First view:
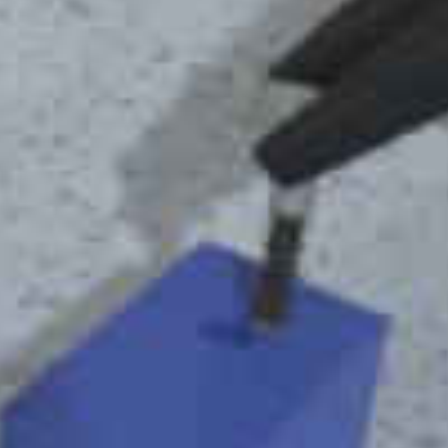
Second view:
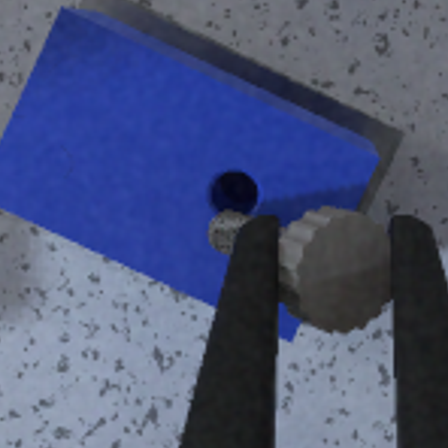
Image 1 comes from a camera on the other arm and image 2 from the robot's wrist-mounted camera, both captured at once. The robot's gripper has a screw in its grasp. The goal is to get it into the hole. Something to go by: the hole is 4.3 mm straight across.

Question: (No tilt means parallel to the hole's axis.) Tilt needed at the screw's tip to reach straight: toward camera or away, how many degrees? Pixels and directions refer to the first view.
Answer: Away, 31°
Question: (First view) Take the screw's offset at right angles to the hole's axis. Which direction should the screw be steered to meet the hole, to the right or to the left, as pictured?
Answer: It should be steered to the left.
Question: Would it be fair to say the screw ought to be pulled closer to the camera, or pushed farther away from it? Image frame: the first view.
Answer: pushed
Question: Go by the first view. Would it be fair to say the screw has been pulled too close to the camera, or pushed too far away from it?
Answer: pulled
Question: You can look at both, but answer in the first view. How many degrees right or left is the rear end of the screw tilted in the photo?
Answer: 2° right.
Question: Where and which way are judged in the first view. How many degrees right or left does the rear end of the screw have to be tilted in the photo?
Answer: 2° left.
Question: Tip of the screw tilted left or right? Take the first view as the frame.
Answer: Left
